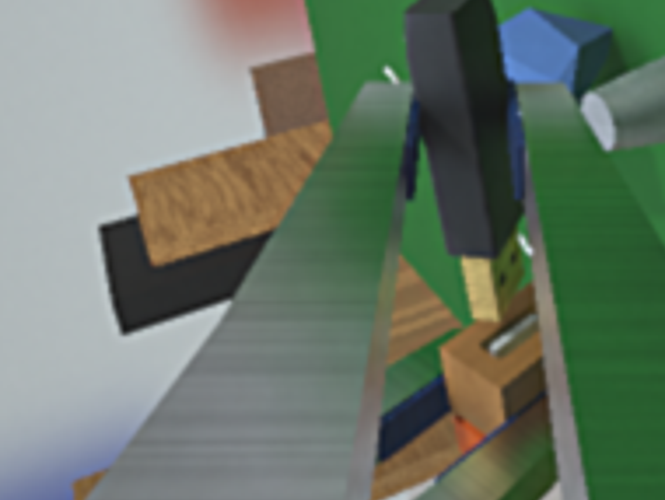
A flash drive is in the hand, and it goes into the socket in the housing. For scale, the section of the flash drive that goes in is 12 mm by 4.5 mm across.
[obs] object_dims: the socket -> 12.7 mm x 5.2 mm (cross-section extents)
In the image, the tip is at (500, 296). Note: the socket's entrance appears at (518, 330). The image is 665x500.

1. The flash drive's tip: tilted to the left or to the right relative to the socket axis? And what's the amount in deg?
Right, 1.7°
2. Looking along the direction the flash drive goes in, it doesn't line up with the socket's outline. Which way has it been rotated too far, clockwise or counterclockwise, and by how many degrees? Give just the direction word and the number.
counterclockwise 26.2
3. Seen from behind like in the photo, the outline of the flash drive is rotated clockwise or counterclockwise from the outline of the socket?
counterclockwise
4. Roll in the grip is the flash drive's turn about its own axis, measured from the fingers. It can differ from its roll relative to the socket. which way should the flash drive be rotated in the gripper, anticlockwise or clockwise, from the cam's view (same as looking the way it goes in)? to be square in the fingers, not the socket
anticlockwise
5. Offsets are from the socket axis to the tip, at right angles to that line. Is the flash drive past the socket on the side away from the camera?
Yes
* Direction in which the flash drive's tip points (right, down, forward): [0.16, 0.88, 0.44]
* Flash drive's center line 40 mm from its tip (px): (457, 61)
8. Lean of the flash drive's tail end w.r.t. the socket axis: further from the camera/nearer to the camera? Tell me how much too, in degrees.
Further, 2.2°
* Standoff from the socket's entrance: 4 mm
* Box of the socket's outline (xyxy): [477, 302, 558, 360]
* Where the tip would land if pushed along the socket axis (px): (502, 315)
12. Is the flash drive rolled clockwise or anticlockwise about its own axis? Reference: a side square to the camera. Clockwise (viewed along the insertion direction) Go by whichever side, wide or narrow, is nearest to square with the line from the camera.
Clockwise
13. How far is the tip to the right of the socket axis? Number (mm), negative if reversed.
-2
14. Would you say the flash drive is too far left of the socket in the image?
Yes
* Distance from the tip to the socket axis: 4 mm
